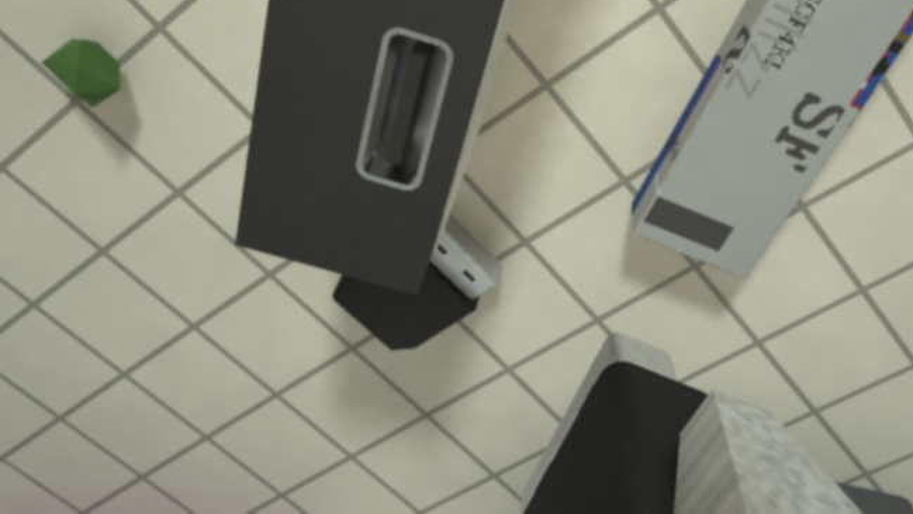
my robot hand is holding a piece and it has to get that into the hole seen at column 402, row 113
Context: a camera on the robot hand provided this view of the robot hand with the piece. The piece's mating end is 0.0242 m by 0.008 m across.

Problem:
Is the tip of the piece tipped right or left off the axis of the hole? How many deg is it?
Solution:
Left, 3°
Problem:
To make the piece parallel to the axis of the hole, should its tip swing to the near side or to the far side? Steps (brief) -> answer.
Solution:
Tip at [594, 427]
10 mm back along its center line: [602, 491]
If it were straight, that would be at [591, 505]
The difference has a component of 14.7 px to the near side
At about 6.87 px/mm, that's 14.7 / 6.87 = 2.1 mm
Its back end leans asin(2.1 / 10) = 12° that way, so its tip points to the far side
So: Near side
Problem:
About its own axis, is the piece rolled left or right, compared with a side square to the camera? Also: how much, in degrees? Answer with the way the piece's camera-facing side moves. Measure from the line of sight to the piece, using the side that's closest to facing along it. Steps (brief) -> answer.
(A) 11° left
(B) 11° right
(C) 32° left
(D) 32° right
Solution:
Across its tip, its midline runs from [562, 415] to [625, 439]
Square to the camera, that would run from [559, 432] to [629, 422]
So it's rolled about 32° right
So: D
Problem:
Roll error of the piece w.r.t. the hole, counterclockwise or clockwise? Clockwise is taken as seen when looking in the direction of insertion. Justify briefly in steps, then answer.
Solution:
Across its tip, its midline runs from [562, 415] to [625, 439]
Matched to the hole, that would run from [561, 419] to [627, 435]
So it's rolled about 8° clockwise
So: Clockwise
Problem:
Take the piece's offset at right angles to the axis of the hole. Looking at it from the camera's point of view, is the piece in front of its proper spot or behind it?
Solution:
behind
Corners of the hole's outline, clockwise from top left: [391, 30], [449, 49], [413, 187], [360, 171]
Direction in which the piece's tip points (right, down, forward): [-0.07, -0.27, 0.96]
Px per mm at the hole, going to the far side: 5.8
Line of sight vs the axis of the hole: 30°
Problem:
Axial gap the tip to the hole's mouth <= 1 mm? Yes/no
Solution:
No
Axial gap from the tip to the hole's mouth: 42.3 mm
